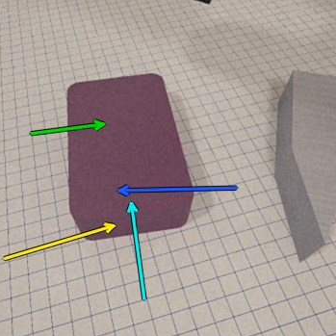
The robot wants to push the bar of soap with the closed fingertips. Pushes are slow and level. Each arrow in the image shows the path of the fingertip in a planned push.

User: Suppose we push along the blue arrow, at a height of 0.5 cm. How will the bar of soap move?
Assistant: It slides, and turns clockwise by about 45° (seen from above).
